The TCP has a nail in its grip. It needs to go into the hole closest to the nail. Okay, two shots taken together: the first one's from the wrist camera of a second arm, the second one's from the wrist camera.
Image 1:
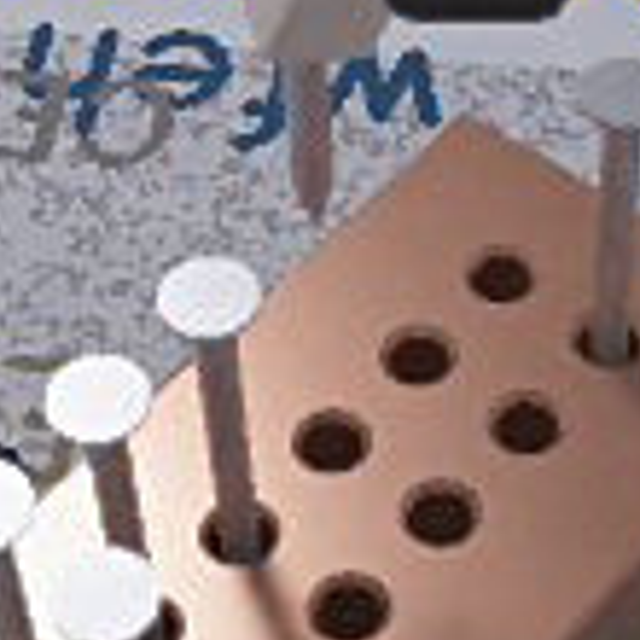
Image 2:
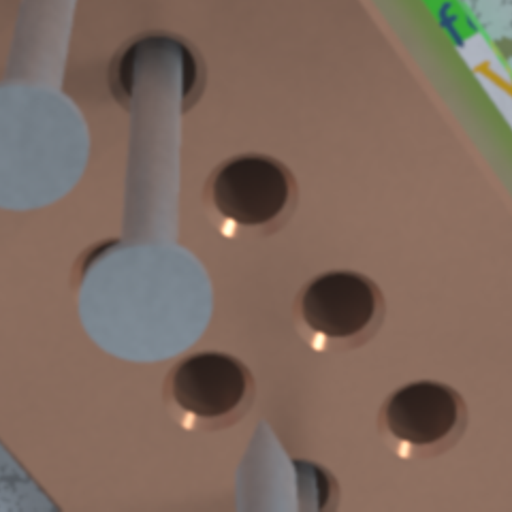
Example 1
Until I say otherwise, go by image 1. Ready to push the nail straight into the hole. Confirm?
Yes. It's lined up and straight, so push it straight in.
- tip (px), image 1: (316, 224)
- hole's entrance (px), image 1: (331, 441)
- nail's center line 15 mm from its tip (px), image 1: (308, 113)
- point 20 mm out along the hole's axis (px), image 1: (322, 320)
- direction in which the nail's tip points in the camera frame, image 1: [0.04, 0.64, 0.77]
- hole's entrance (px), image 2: (250, 196)
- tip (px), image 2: (262, 422)
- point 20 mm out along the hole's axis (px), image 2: (256, 316)
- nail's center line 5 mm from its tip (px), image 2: (264, 465)
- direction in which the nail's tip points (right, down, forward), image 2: [-0.09, -0.31, 0.95]
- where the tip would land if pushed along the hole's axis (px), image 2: (250, 197)
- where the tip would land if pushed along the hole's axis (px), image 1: (332, 441)
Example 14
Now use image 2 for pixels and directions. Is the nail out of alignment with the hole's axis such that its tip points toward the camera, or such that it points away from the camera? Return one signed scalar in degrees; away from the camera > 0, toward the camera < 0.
0
